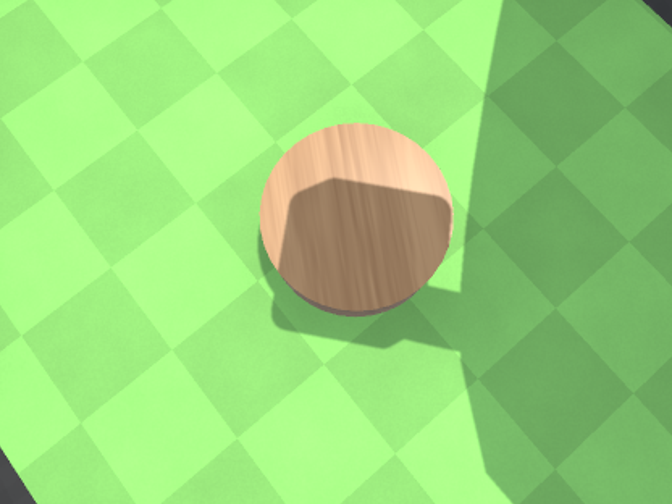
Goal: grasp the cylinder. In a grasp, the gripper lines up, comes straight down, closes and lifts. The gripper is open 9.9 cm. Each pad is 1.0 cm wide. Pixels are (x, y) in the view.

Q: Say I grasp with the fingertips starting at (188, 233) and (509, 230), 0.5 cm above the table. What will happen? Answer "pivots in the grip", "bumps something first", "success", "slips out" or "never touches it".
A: success
